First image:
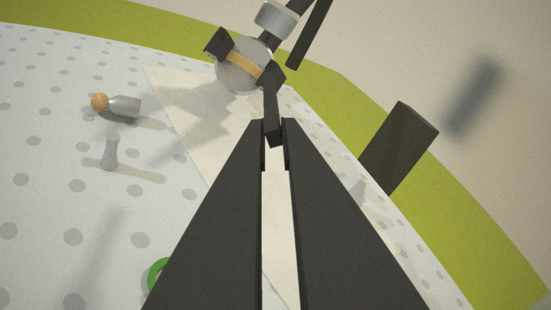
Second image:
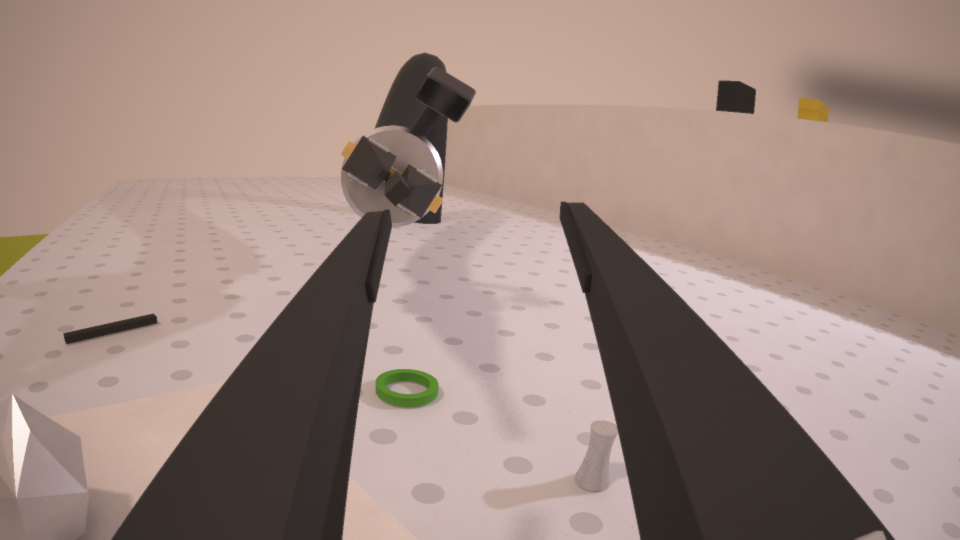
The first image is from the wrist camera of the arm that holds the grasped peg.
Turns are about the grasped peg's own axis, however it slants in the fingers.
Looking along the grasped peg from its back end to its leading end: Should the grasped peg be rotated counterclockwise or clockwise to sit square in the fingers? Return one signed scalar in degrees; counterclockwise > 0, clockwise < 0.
-14
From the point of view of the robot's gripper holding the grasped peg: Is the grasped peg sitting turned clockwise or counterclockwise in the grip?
counterclockwise
